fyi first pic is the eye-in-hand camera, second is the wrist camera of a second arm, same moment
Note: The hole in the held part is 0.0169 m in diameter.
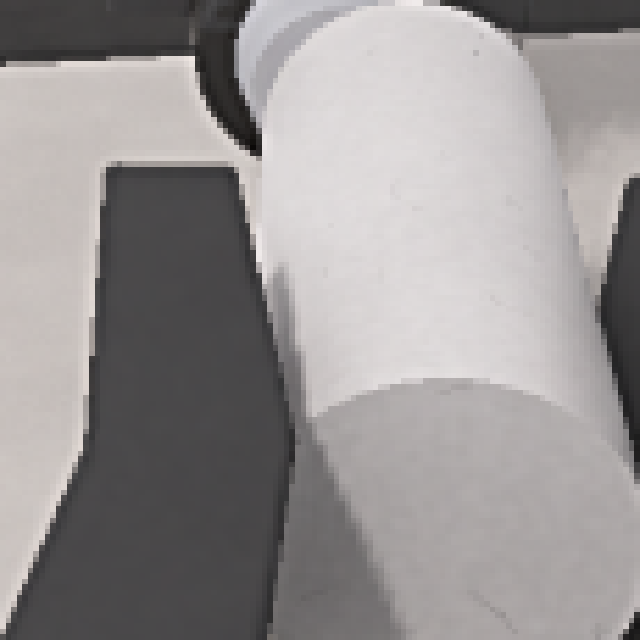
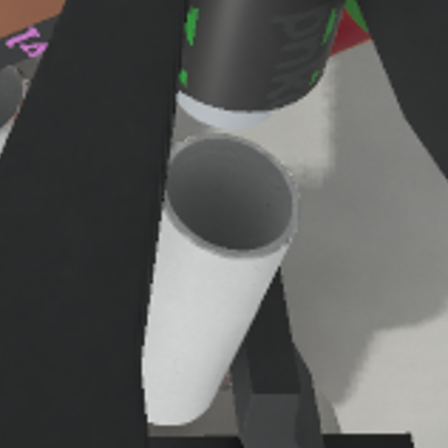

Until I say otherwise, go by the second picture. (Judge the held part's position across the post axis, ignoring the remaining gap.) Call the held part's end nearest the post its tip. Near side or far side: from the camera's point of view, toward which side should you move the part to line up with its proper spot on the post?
Far side
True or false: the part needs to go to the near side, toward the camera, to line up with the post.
False
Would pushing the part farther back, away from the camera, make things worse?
No
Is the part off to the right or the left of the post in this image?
The right
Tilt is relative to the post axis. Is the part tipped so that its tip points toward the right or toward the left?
Its tip points toward the right.
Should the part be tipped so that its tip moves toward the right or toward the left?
Its tip should move toward the left.
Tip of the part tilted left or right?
Right
